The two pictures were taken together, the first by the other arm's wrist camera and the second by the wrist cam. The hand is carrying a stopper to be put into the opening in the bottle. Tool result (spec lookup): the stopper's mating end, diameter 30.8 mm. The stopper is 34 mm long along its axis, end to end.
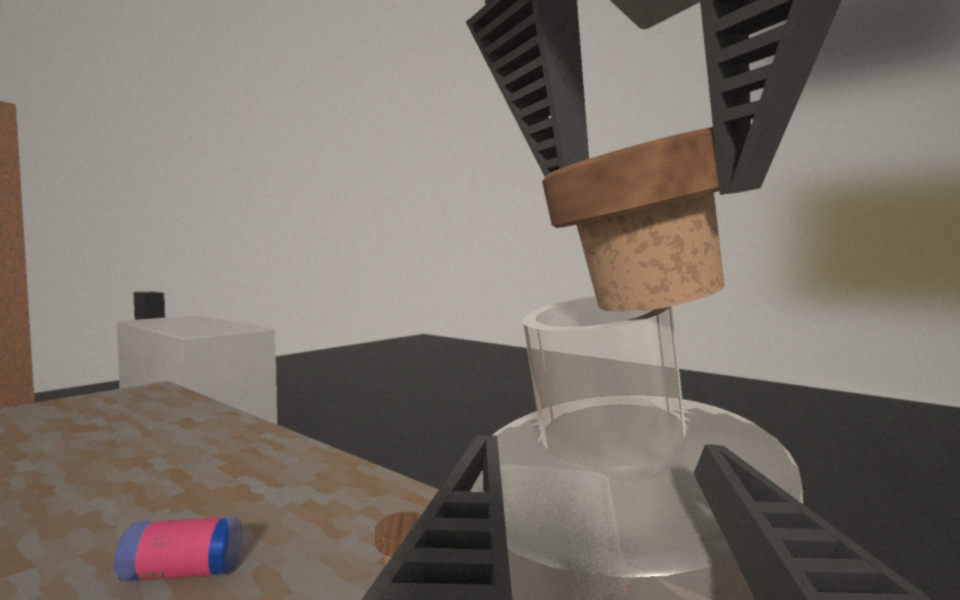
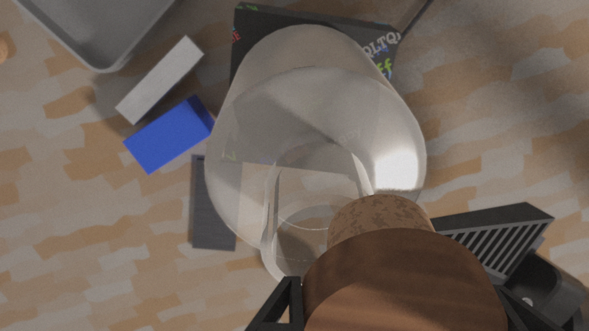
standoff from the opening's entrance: 3.1 mm
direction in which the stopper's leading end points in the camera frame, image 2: [0.05, -0.51, 0.86]
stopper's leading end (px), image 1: (658, 294)
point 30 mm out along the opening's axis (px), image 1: (578, 195)
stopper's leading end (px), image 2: (378, 236)
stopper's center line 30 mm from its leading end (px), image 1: (634, 172)
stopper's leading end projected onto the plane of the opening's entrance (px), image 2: (376, 229)
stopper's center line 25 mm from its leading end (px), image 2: (393, 308)
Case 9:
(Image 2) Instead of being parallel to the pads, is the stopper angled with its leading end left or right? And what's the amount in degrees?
right, 4°
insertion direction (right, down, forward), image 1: [0.17, 0.97, 0.17]
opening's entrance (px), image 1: (594, 310)
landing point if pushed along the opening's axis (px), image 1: (659, 307)
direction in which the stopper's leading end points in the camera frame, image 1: [0.24, 0.96, 0.14]
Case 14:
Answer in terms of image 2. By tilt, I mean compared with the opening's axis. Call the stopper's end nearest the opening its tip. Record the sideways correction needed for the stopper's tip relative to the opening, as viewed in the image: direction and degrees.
Left, 4°
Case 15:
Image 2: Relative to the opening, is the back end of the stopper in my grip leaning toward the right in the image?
No
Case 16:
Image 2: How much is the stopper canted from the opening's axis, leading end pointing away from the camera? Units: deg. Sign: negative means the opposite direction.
-1
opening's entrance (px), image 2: (324, 248)
